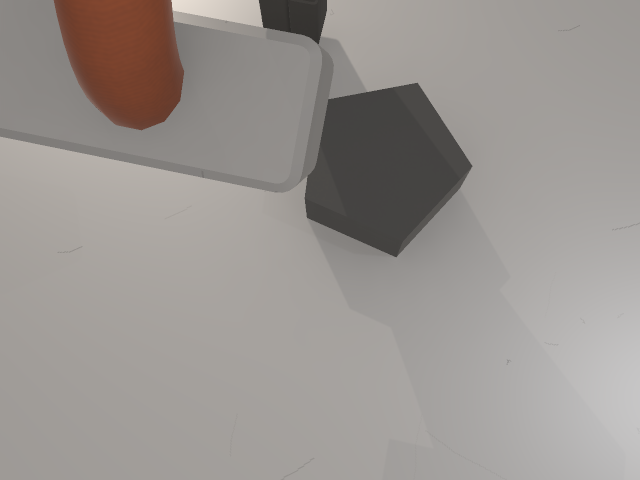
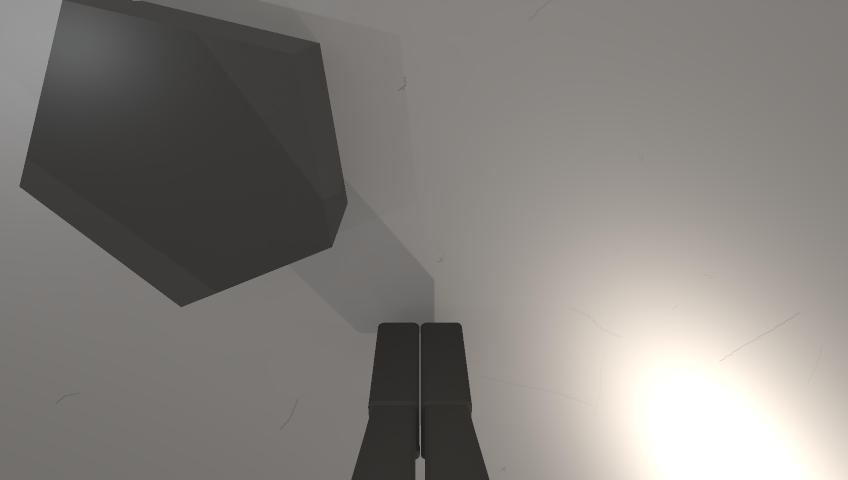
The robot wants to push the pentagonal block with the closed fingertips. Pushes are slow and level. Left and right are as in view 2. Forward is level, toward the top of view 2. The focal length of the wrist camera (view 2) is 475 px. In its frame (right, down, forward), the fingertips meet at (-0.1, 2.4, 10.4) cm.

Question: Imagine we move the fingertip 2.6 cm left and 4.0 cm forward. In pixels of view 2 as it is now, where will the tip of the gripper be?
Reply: (276, 172)

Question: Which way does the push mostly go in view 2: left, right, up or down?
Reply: up

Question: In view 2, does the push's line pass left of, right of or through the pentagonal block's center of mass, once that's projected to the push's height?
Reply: Right of it

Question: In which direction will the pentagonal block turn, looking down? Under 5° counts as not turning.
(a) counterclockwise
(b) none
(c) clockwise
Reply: a

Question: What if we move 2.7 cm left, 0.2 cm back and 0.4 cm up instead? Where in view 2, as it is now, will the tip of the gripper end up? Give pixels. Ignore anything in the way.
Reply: (292, 371)

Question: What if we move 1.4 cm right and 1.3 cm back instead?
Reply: (482, 394)
